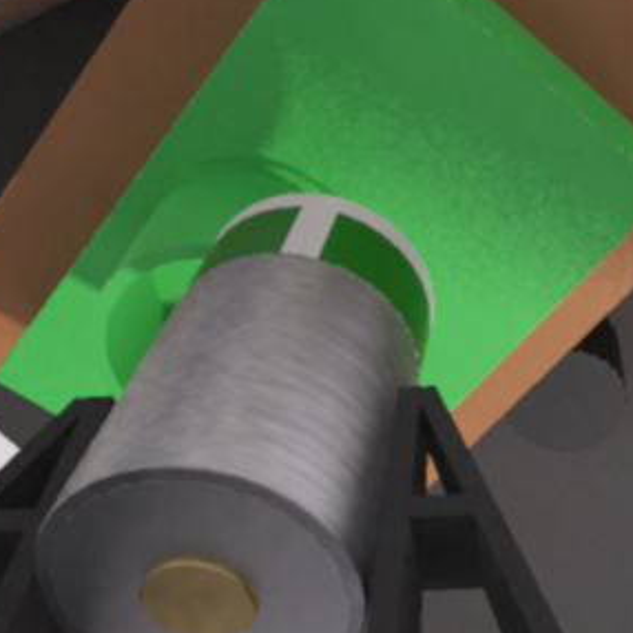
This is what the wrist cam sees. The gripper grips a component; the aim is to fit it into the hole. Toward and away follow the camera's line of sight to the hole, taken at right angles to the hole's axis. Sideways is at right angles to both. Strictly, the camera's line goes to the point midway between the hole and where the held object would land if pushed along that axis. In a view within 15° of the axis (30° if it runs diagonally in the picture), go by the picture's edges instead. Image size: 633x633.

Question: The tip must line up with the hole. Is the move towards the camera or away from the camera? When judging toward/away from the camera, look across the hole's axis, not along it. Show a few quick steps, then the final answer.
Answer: Tip at x=321, y=296, hole at x=218, y=357
Gap along the axis ≈ 8.2 mm
Pushed straight in, it lands at x=329, y=271
Its miss has a component of 119.9 px towards the camera
Scale that way ≈ 5.45 px/mm
Offset = 119.9 / 5.45 = 22.0 mm
=> Away
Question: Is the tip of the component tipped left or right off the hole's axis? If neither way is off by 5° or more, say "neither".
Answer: neither
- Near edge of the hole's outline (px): x=250, y=268
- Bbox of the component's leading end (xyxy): [207, 192, 434, 389]
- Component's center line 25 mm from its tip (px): x=282, y=393
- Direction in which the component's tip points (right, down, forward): [0.01, -0.57, 0.82]
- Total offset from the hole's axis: 24.5 mm
